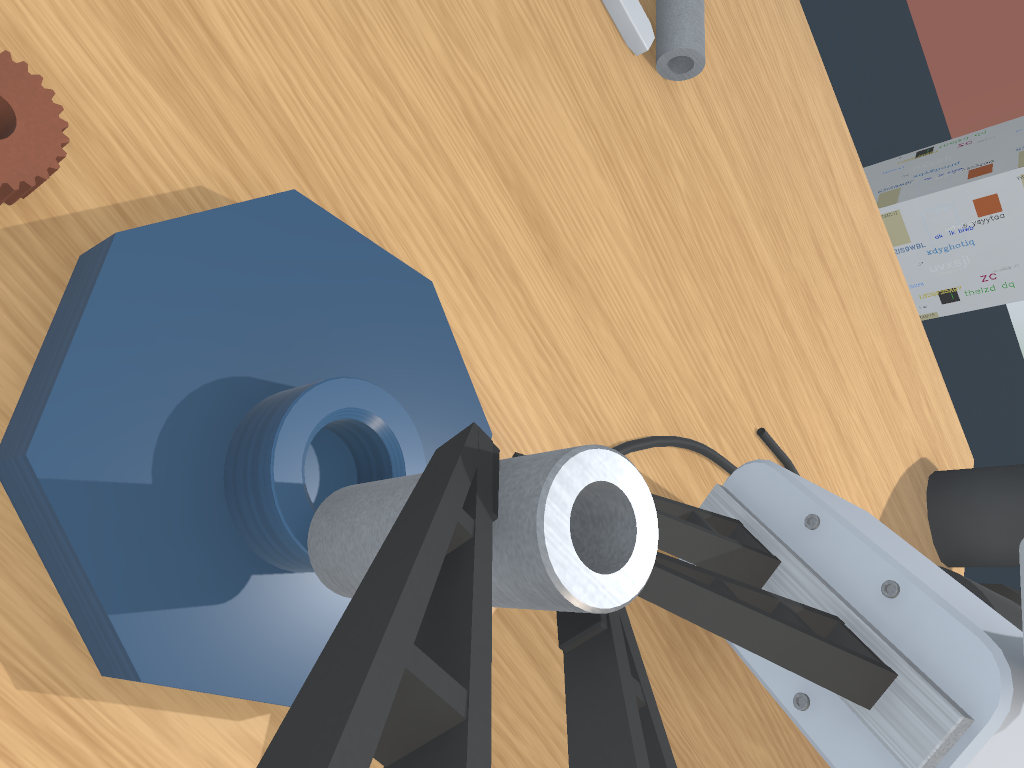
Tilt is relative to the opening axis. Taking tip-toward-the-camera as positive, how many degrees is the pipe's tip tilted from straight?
-11 degrees

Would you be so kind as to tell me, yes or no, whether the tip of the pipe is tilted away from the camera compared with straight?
Yes

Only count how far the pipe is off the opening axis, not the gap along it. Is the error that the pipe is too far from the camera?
No

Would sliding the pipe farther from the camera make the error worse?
No

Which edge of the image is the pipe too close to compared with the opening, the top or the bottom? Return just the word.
bottom

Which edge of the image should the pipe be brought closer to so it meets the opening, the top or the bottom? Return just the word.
top
